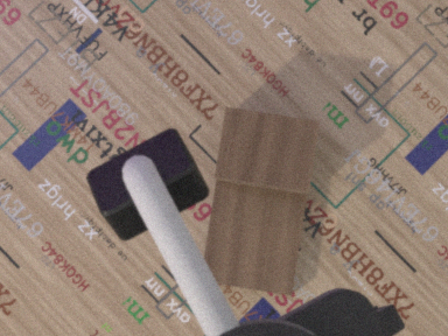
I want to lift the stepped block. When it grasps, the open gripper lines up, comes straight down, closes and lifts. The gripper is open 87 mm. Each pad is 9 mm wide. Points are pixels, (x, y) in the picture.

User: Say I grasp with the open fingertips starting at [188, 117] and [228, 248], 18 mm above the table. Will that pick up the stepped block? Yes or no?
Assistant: No
